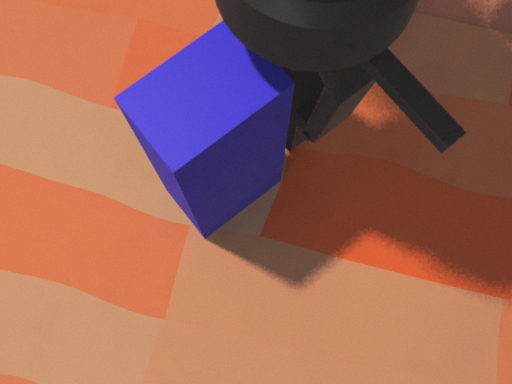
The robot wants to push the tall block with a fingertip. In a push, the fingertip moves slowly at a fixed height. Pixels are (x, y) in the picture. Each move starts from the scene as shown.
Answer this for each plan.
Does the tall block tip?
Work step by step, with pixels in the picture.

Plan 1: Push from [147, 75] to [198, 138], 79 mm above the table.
Center of mass: [216, 148]
The push is 79 mm up, and the edge of the base is 17 mm past the center of mass.
Tipping takes table friction over about 0.2, and most tables have more.
Answer: Yes

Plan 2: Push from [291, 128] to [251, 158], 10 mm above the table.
Center of mass: [216, 148]
The push is 10 mm up, and the edge of the base is 25 mm past the center of mass.
Tipping takes table friction over about 2.5, and most tables have less.
Answer: No

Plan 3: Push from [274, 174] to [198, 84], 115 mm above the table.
Center of mass: [216, 148]
The push is 115 mm up, and the edge of the base is 17 mm past the center of mass.
Tipping takes table friction over about 0.1, and most tables have more.
Answer: Yes
